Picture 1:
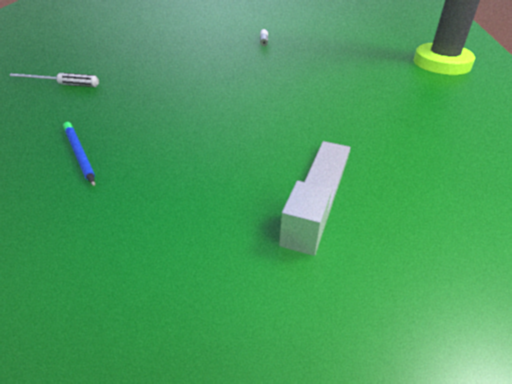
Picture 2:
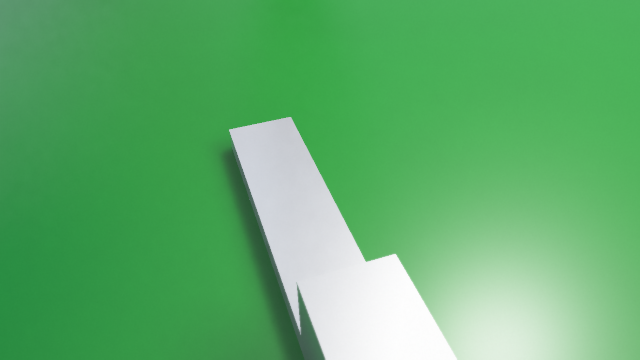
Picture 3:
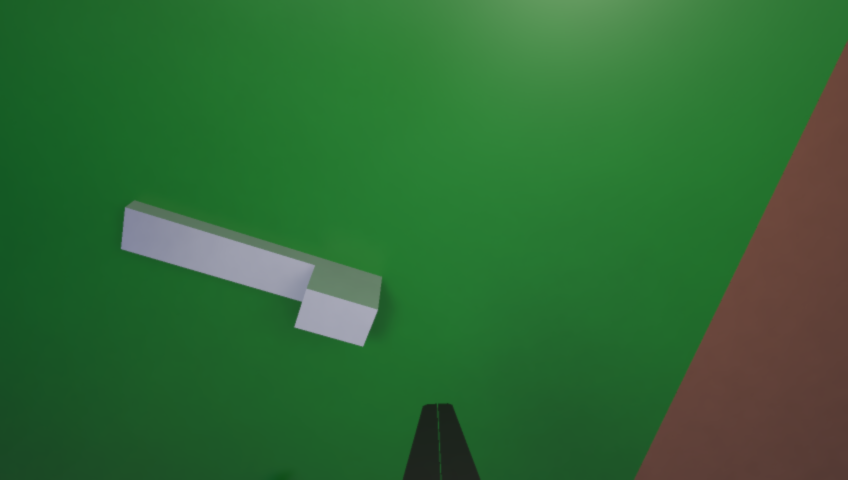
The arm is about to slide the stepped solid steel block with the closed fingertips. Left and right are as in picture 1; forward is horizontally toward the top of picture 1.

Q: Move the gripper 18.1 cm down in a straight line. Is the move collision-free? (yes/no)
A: yes
